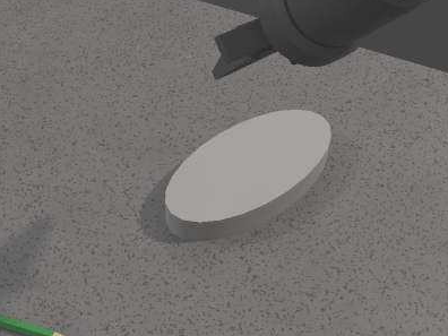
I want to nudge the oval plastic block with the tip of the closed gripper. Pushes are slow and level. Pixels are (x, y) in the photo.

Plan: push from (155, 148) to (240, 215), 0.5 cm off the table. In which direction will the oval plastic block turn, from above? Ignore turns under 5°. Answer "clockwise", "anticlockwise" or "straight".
anticlockwise
